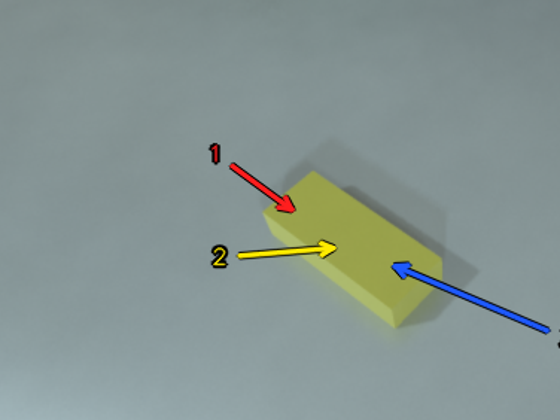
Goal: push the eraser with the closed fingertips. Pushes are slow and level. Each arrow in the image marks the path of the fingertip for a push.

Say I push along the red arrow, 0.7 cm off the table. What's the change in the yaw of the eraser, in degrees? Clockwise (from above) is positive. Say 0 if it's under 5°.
0
